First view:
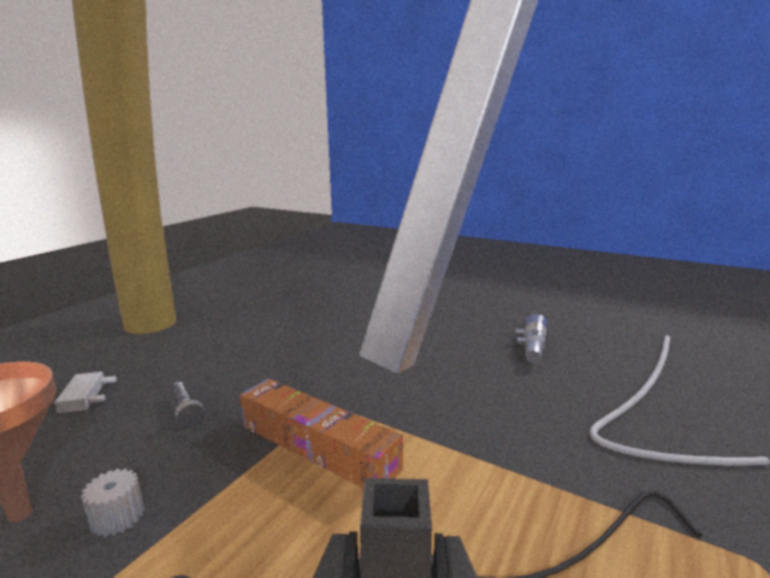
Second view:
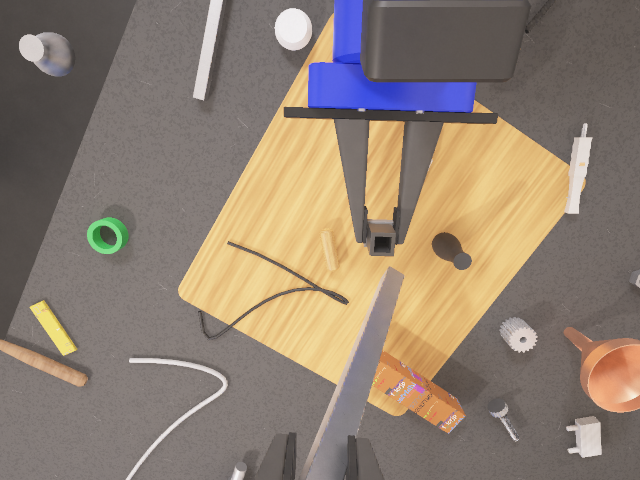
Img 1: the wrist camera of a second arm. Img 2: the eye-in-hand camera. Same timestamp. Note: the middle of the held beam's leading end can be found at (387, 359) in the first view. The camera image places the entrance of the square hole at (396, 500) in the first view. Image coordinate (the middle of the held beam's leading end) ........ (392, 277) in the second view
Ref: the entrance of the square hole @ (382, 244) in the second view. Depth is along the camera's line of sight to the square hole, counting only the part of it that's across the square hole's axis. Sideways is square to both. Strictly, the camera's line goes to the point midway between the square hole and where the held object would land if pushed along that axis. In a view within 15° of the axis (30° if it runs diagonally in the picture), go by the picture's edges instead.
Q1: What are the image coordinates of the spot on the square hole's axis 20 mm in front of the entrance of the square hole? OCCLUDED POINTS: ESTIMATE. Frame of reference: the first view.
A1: (396, 422)
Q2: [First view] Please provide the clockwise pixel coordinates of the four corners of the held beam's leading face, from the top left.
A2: (358, 354), (377, 347), (414, 364), (397, 373)
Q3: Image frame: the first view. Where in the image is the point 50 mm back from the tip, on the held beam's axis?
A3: (459, 138)
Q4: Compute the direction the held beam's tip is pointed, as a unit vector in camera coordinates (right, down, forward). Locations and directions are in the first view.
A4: [-0.30, 0.94, 0.19]
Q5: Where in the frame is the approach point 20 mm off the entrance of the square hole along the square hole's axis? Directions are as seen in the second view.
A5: (387, 255)
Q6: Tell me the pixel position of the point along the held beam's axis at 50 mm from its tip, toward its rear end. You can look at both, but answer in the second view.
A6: (374, 328)
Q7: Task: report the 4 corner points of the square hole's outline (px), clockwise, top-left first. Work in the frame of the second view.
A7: (375, 236), (391, 237), (390, 252), (373, 252)
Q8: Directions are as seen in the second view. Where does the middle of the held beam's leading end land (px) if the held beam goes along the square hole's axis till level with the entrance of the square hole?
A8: (385, 258)
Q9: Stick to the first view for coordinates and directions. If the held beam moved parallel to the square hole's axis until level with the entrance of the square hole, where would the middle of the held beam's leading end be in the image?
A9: (387, 474)
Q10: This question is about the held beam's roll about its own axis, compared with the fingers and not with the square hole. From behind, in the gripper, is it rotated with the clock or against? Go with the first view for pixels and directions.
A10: with
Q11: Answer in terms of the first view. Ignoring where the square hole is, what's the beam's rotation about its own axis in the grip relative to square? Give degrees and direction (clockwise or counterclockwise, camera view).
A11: 25° clockwise
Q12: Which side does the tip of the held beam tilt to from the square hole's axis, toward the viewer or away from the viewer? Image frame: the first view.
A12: Toward
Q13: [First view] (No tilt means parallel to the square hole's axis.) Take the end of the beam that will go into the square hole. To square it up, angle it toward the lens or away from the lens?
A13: Away from the lens
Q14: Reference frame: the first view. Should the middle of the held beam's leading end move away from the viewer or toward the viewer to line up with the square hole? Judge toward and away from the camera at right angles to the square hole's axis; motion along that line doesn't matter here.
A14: Toward
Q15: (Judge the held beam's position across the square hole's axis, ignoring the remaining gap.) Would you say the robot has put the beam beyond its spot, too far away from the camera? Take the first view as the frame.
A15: Yes
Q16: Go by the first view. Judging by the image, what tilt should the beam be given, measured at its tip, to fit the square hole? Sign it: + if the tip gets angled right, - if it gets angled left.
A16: 17°
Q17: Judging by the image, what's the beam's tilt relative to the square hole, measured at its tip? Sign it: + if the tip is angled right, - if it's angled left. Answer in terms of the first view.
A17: -17°
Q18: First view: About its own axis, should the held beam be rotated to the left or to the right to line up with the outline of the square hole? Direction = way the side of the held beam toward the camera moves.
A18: Right
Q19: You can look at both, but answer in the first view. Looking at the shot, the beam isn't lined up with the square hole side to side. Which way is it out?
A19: Left
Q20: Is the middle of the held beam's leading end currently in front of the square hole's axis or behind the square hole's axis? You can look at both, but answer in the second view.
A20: Behind
